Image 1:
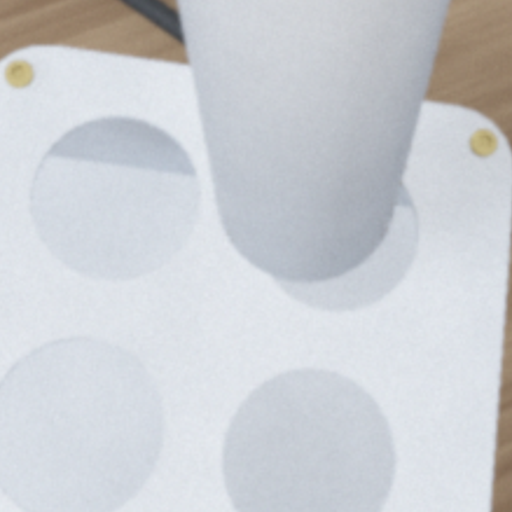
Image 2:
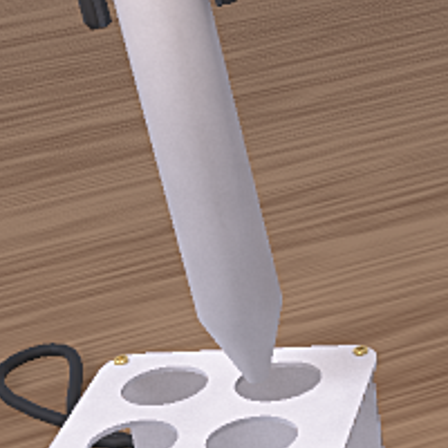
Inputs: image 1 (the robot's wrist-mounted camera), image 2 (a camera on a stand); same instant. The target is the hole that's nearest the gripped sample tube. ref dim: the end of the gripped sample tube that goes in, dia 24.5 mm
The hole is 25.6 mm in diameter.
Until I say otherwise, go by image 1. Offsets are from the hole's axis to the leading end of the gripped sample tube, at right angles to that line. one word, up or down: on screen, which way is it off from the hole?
down

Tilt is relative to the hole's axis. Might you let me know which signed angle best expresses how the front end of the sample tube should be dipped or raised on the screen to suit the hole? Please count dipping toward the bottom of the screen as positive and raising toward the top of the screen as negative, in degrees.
-5°

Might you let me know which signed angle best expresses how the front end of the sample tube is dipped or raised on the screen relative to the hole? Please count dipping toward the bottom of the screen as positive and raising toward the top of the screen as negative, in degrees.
+5°

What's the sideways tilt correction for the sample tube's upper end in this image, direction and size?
Right, 5°

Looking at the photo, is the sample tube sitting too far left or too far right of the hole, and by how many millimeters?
Too far left, 5.2 mm
